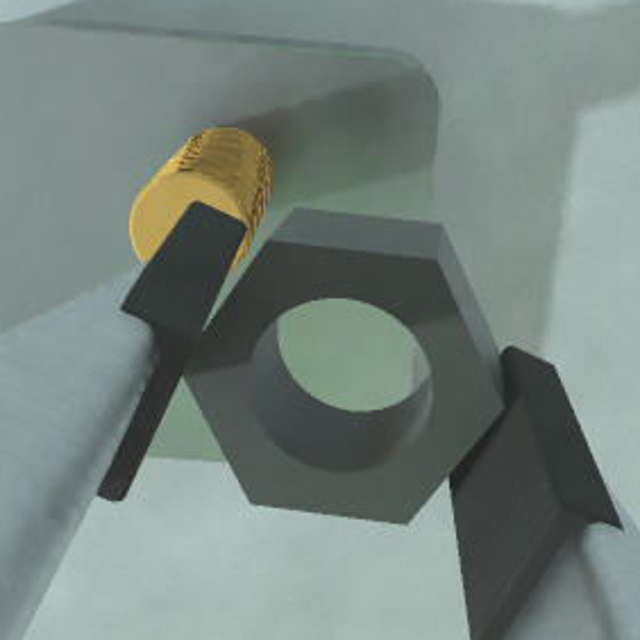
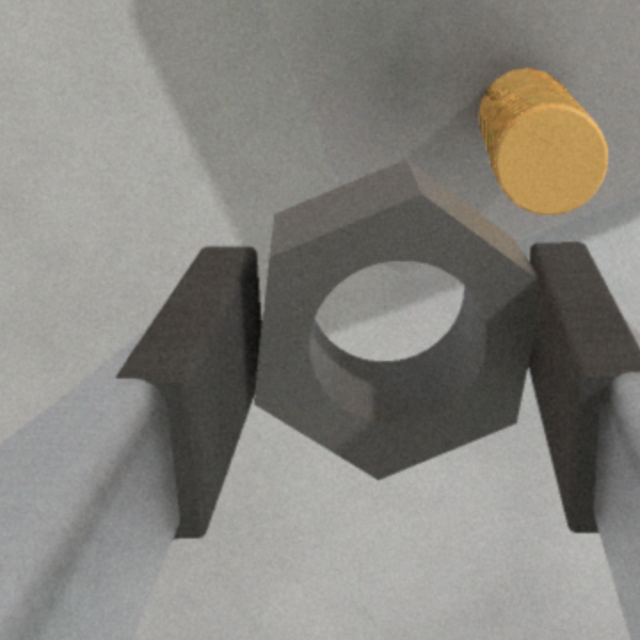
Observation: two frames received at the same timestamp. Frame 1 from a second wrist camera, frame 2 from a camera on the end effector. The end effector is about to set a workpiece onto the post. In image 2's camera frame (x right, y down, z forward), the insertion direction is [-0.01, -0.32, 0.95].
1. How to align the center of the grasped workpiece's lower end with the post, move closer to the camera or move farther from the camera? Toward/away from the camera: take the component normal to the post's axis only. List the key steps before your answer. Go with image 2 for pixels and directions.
Image 2: leading end at (387, 290), post at (551, 162)
Image 1: leading end at (357, 336), post at (188, 231)
Let g be the gap along the axis, d the offset away from image 2's camera, and s the offset to the right in image 2
s ≈ -27.9 mm
In image 2 it looks 4.3 mm out along the axis: 0.28 g + 0.91 d + 0.31 s = 4.3
In image 1 it looks -0.2 mm out along the axis: 0.34 g - 0.89 d + 0.32 s = -0.2
Solving: g = 34.8 mm, d = 3.5 mm
=> Closer
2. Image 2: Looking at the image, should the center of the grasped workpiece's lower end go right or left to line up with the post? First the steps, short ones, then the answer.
Leading end at (387, 290), post at (551, 162)
Gap along the axis ≈ 34.6 mm
Pushed straight on, it lands at (394, 214)
Its miss has a component of 165.0 px left
Scale that way ≈ 5.91 px/mm
Offset = 165.0 / 5.91 = 27.9 mm
=> Right
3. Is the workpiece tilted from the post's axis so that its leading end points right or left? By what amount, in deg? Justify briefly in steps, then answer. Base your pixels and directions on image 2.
Leading end at (387, 290)
10 mm back along its center line: (393, 320)
If it were straight, that would be at (384, 321)
The difference has a component of 8.8 px right
At about 7.98 px/mm, that's 8.8 / 7.98 = 1.1 mm
Its back end leans asin(1.1 / 10) = 6° that way, so its leading end points left
=> Left, 6°
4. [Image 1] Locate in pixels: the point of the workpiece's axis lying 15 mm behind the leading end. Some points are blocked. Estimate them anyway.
(341, 380)
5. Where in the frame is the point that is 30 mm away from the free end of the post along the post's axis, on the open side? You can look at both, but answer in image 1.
(146, 296)
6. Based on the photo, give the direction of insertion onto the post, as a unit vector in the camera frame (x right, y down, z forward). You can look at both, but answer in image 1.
[-0.01, -0.32, 0.95]
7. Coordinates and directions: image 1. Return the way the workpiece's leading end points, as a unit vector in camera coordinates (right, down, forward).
[0.09, -0.27, 0.96]
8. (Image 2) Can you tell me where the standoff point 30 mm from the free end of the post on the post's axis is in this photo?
(581, 215)
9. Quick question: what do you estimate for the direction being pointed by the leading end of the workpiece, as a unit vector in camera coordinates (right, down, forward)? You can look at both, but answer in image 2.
[-0.12, -0.31, 0.94]
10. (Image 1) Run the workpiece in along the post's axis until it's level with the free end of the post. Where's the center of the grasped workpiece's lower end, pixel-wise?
(361, 253)
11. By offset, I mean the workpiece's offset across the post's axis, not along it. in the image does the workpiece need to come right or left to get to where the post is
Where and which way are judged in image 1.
left
